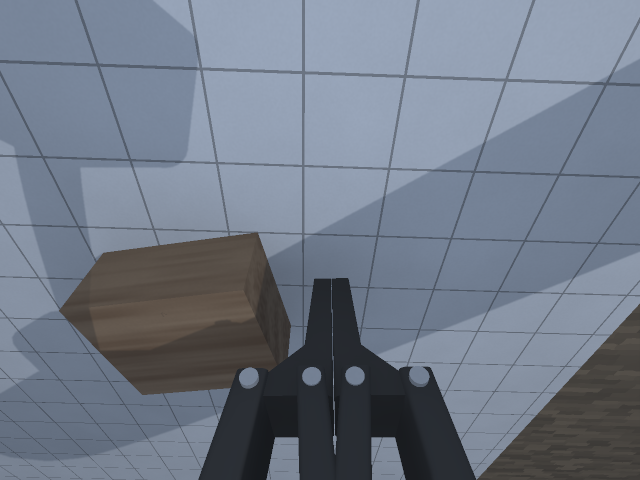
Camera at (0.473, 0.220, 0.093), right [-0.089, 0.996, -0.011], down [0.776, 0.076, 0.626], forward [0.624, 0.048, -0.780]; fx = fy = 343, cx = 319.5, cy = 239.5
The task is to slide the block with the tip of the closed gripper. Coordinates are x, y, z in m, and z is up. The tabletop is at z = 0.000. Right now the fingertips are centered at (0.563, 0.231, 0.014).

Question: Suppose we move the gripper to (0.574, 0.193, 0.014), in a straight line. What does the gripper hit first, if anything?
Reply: The block

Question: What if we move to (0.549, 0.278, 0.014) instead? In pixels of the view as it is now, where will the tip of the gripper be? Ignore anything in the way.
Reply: (480, 282)

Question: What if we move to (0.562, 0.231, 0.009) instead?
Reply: (331, 288)
